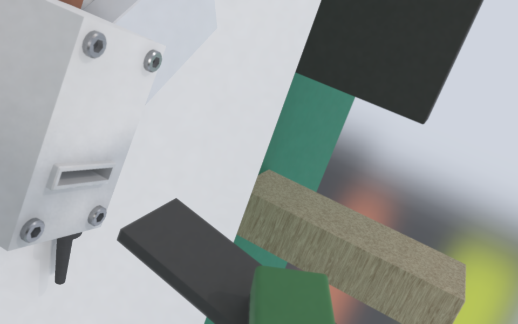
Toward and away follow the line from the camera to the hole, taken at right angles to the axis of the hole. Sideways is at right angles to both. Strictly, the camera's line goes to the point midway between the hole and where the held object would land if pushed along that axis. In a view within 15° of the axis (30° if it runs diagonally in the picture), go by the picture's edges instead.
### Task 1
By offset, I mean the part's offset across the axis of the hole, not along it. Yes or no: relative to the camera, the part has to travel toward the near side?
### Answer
No
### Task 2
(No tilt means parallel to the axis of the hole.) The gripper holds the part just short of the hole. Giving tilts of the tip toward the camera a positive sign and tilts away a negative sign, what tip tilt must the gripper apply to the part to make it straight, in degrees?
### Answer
-4°
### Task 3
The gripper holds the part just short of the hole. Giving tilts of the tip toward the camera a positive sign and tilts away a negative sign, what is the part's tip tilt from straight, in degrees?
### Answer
+4°
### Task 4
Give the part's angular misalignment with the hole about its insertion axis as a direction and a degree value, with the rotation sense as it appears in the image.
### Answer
anticlockwise 17 deg
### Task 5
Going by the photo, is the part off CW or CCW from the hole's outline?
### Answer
It's off 17° CCW.
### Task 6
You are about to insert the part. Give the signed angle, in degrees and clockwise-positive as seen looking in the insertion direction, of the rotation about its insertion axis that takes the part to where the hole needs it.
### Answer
+17°
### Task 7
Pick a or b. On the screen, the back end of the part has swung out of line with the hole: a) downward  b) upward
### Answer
a
